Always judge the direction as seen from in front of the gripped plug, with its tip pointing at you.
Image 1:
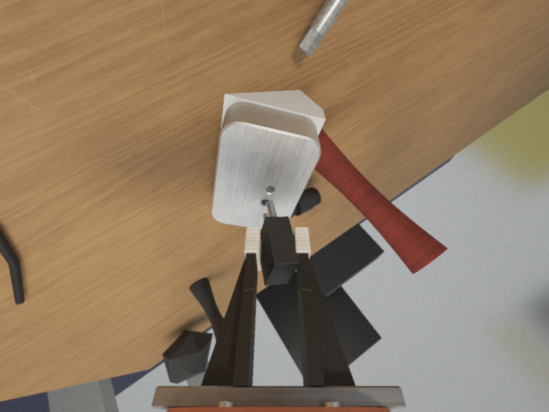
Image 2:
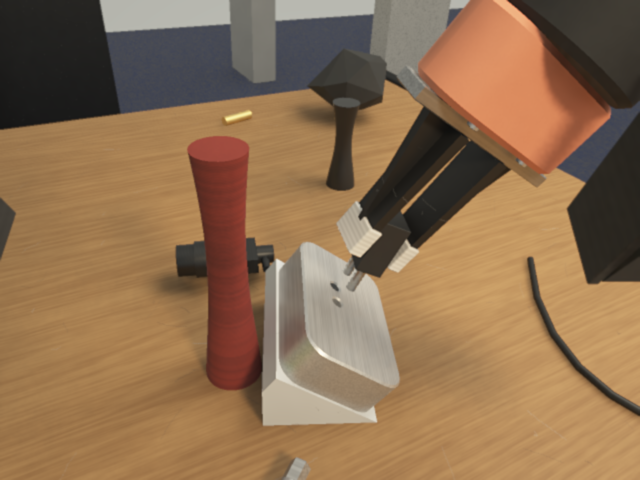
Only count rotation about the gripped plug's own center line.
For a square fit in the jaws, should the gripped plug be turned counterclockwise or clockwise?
clockwise
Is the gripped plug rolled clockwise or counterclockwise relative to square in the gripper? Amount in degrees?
counterclockwise, 13 degrees
